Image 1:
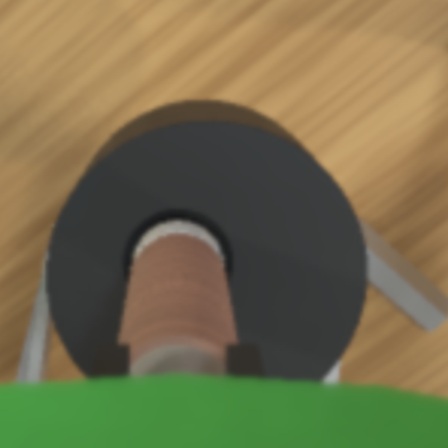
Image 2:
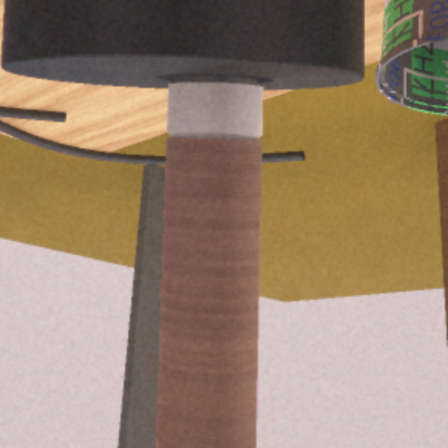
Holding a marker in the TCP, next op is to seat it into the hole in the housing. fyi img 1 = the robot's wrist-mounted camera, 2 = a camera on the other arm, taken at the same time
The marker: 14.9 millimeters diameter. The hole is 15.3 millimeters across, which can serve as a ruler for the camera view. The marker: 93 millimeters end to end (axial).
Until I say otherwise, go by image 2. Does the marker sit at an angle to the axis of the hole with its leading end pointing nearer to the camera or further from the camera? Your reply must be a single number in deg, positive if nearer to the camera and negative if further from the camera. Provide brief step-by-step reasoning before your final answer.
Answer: If it were straight, the marker would be seen about 85° from end-on
It's seen about 85° from end-on
Its tail end leans 85 - 85 = 0°
Final answer: 0

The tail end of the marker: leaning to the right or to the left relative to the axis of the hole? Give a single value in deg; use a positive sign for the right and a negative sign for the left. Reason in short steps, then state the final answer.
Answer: Leading end at (215, 80)
50 mm back along its center line: (207, 412)
If it were straight, that would be at (207, 412)
The difference has a component of 0.7 px to the left
At about 6.69 px/mm, that's 0.7 / 6.69 = 0.1 mm
Its tail end leans asin(0.1 / 50) = 0° that way
Final answer: 0

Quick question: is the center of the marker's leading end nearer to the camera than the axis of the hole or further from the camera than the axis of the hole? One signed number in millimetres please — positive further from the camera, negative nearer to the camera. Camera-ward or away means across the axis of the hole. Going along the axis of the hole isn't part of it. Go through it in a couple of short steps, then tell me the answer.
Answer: Image 2: leading end at (215, 80), hole at (215, 79)
Image 1: leading end at (178, 262), hole at (178, 262)
Let g be the gap along the axis, d the offset away from image 2's camera, and s the offset to the right in image 2
s ≈ 0.0 mm
In image 2 it looks 0.2 mm out along the axis: 1.0 g + 0.09 d = 0.2
In image 1 it looks 0.1 mm out along the axis: 0.25 g - 0.96 d - 0.14 s = 0.1
Solving: g = 0.2 mm, d = -0.1 mm
Final answer: -0.1
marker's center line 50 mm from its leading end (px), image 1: (177, 366)
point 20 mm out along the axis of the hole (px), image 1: (177, 295)
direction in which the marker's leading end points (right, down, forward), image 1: [0.01, 0.01, 1.00]
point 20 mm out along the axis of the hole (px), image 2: (212, 208)
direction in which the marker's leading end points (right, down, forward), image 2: [0.04, -0.99, 0.13]
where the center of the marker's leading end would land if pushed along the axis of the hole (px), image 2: (215, 79)
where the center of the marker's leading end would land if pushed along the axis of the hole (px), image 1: (178, 262)
